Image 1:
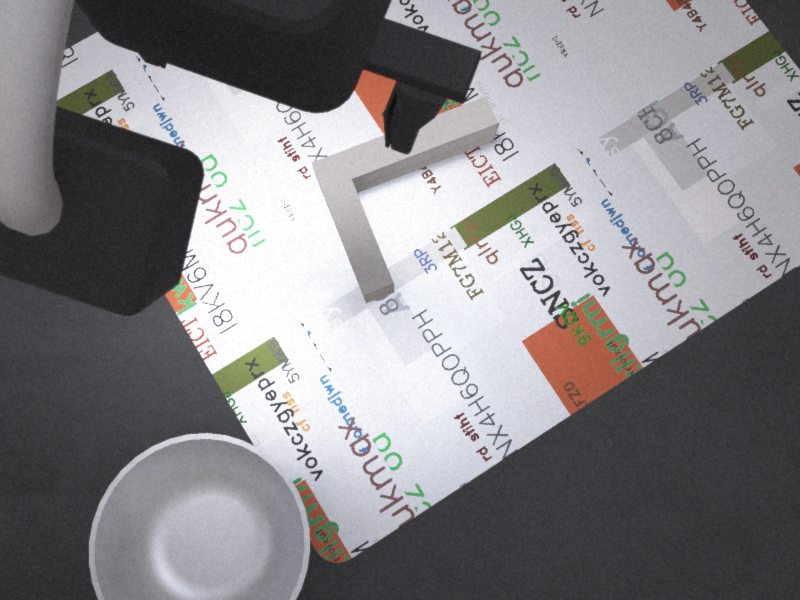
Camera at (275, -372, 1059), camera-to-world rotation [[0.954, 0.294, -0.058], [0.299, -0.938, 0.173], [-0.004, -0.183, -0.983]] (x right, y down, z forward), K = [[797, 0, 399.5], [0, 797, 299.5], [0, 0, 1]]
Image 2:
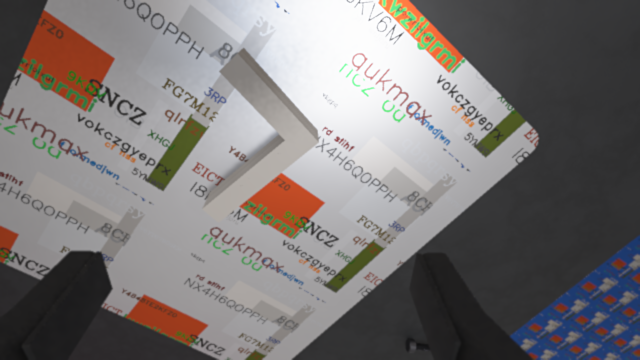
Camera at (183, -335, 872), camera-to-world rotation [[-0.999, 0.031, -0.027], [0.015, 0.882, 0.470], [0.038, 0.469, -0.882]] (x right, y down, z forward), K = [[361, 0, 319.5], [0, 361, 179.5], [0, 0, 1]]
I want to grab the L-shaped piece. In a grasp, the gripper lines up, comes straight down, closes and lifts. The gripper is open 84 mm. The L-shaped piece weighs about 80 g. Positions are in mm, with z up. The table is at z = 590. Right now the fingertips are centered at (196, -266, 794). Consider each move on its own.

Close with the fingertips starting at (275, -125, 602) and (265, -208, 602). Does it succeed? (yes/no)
no

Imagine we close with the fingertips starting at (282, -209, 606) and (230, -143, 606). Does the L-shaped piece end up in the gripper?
Yes

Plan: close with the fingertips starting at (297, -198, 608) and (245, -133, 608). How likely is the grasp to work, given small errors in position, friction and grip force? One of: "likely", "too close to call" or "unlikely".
too close to call
